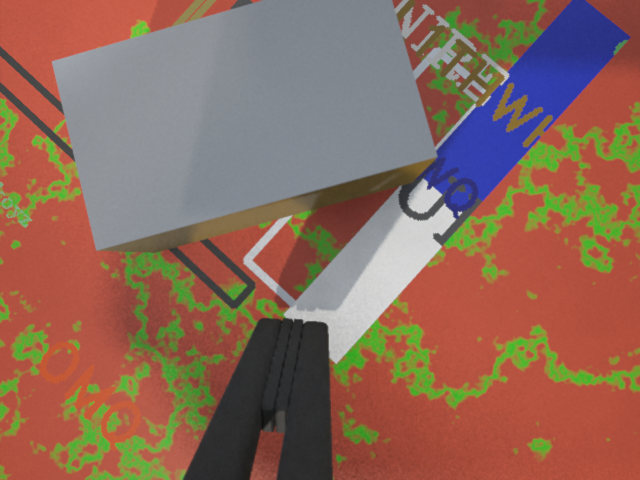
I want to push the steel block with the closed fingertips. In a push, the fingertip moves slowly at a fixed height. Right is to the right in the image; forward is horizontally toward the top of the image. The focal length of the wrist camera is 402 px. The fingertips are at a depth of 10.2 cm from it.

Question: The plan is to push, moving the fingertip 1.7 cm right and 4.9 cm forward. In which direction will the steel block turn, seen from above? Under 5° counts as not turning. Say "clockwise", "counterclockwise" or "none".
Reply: counterclockwise
